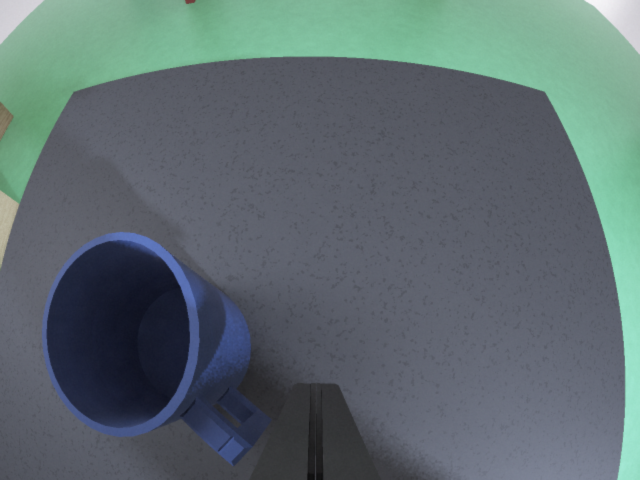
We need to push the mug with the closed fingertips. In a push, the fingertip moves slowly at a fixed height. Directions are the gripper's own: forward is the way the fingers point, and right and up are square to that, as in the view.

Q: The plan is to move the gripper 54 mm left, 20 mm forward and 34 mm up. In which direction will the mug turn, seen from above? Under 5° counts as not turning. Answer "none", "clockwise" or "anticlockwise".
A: anticlockwise
